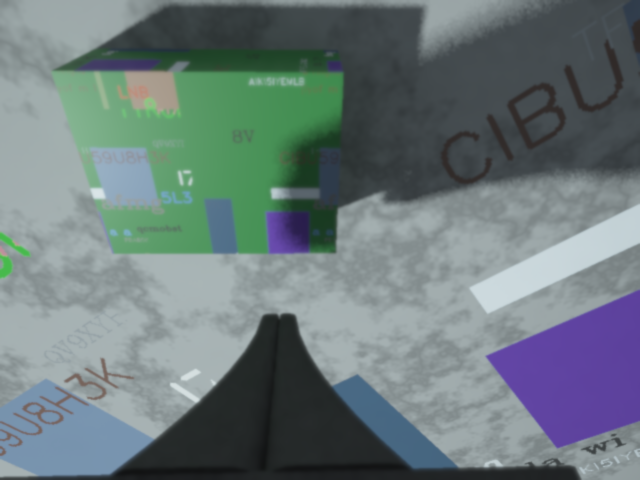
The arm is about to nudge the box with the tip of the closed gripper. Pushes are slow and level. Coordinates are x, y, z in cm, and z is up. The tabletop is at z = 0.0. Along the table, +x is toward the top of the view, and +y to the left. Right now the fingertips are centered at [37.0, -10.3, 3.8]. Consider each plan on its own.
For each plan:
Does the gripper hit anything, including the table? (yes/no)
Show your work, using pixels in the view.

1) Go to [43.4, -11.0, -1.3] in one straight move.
Path of the gripper's tip: [279, 319] to [305, 23]
Height above the table: 3.8 cm to -1.3 cm
After 2.4 cm, a finger hits the box at [276, 236].
Answer: yes

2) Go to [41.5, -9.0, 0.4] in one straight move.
Path of the gripper's tip: [279, 319] to [230, 110]
Height above the table: 3.8 cm to 0.4 cm
After 2.5 cm, a finger hits the box at [269, 221].
Answer: yes
